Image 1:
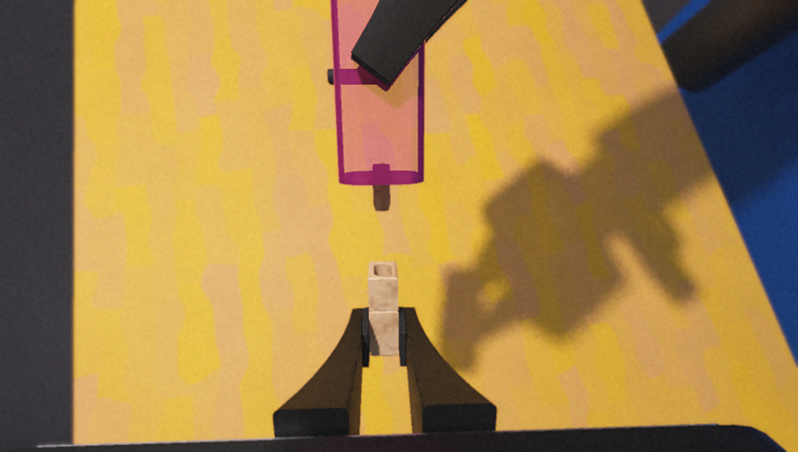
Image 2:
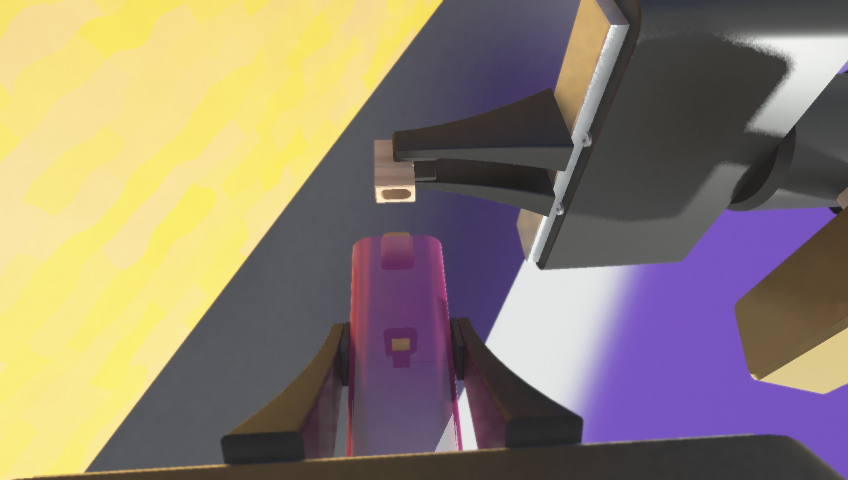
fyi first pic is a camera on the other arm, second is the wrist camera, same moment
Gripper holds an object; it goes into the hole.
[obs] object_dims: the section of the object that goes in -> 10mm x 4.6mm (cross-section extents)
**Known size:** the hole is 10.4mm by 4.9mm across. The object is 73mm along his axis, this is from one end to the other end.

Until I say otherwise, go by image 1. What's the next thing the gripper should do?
It's lined up and straight, so slide it straight in.
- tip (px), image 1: (381, 208)
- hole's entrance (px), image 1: (382, 269)
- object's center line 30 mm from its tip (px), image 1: (379, 92)
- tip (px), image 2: (396, 235)
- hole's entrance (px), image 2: (395, 194)
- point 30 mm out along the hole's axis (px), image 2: (398, 268)
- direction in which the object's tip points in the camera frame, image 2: [-0.06, -0.80, 0.59]
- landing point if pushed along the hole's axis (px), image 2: (395, 194)
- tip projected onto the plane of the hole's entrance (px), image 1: (383, 269)
